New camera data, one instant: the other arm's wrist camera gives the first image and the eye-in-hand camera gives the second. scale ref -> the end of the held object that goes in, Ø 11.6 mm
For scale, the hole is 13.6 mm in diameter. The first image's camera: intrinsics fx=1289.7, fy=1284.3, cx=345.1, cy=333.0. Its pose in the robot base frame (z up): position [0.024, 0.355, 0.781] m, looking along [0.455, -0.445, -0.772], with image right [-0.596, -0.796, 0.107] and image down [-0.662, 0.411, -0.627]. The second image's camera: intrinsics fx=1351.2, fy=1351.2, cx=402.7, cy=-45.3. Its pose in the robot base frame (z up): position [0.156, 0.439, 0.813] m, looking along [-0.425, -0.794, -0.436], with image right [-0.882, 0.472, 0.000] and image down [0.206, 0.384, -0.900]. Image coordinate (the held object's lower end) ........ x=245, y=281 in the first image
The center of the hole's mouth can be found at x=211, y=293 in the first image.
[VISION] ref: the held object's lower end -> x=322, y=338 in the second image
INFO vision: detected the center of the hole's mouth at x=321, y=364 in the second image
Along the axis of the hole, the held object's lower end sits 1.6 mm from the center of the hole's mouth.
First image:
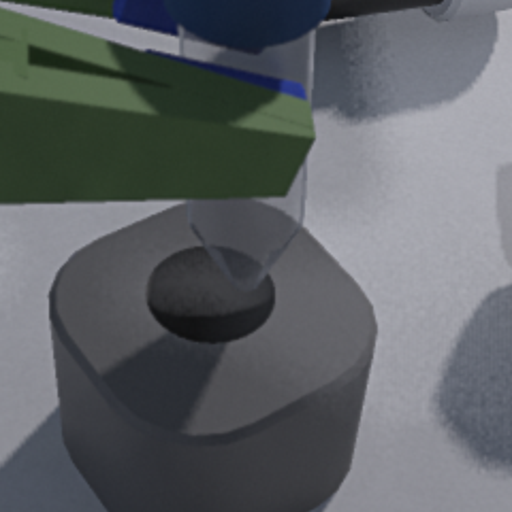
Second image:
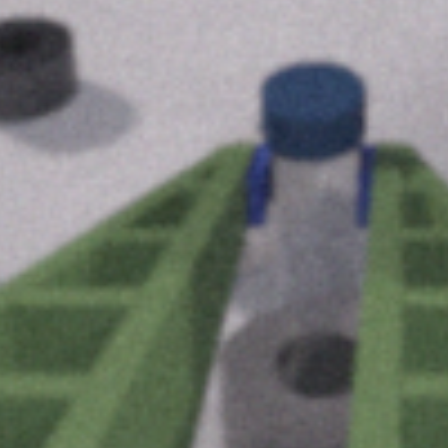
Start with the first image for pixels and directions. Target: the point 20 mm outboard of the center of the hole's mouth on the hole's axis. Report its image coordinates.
x=216, y=153
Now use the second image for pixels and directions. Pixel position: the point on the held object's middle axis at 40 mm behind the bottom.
x=313, y=107
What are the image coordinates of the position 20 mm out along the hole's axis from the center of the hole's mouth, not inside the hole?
x=317, y=250
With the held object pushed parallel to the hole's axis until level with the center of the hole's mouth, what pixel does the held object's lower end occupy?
x=322, y=346
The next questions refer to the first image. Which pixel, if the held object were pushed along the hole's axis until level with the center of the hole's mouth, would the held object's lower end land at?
x=244, y=291
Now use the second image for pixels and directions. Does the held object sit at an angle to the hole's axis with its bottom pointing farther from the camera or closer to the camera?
farther
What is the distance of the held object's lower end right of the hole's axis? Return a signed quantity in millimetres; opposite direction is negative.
0
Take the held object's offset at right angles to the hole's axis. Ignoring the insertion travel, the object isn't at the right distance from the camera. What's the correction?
Bring it closer to the camera.
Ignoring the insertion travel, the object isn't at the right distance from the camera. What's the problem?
It's too far from the camera.
